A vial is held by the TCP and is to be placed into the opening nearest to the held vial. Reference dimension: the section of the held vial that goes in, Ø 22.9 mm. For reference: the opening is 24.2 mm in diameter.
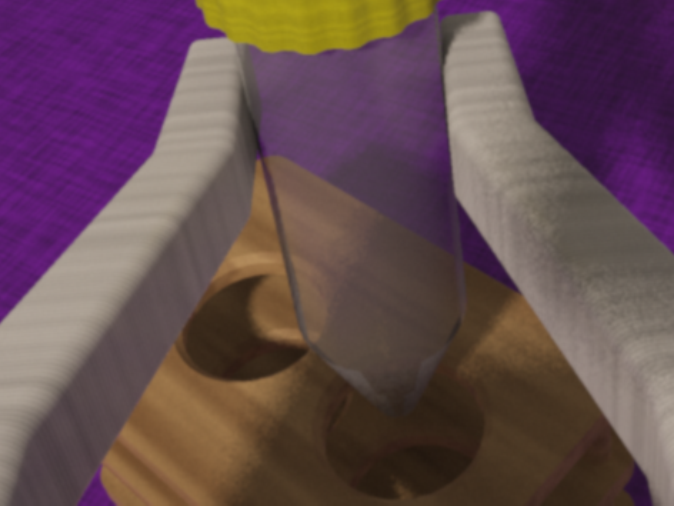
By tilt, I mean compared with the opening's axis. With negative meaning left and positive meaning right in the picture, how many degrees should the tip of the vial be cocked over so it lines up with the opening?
2°
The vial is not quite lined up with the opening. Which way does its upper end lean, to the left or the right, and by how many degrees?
To the right, 2°
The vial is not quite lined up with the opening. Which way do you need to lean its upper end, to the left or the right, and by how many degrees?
To the left, 2°
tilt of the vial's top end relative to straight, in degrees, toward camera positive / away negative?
-2°
